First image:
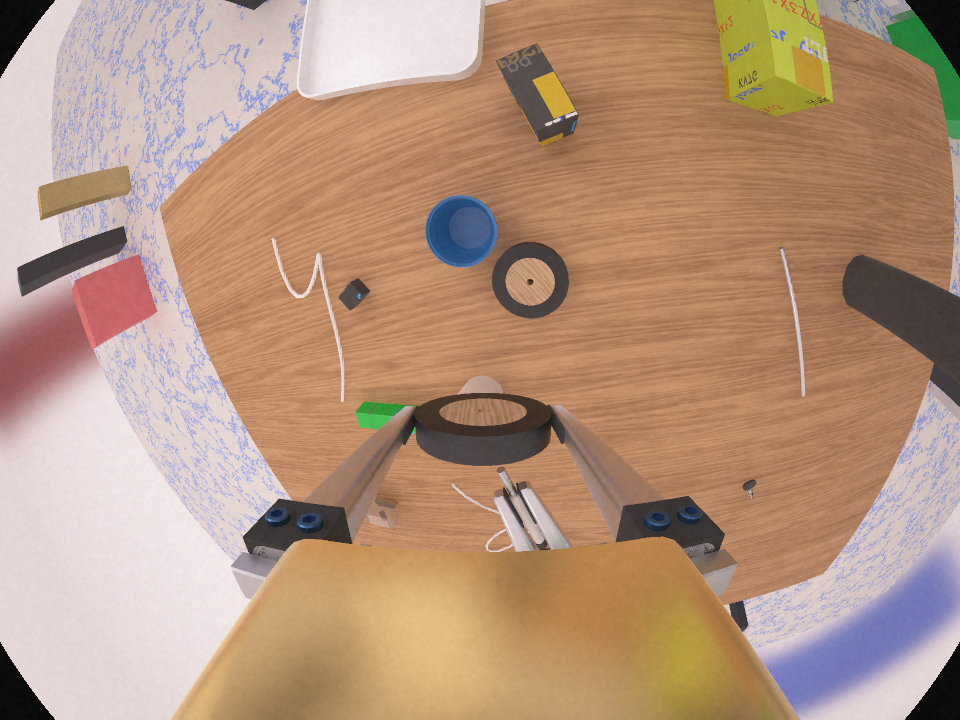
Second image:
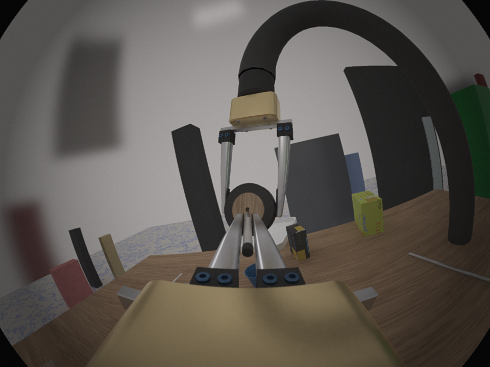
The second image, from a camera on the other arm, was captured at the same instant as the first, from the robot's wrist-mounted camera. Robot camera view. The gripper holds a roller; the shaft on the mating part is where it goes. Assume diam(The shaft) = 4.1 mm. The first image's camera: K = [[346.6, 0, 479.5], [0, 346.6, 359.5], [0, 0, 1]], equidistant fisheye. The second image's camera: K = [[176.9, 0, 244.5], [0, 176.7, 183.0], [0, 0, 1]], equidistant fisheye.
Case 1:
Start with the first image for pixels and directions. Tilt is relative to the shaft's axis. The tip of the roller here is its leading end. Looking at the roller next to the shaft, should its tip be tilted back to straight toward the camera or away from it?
Its tip should be tilted back away from the camera.
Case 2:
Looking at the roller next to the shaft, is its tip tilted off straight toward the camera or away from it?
Its tip is tilted off toward the camera.
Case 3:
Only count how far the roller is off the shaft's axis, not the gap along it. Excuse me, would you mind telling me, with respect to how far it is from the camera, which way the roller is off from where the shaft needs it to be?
Too far from the camera
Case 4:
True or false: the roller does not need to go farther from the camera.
True
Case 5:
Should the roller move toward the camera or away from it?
toward
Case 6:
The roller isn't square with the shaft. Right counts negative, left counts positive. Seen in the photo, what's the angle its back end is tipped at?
-25°
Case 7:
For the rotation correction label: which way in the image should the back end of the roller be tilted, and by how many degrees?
Left, 25°
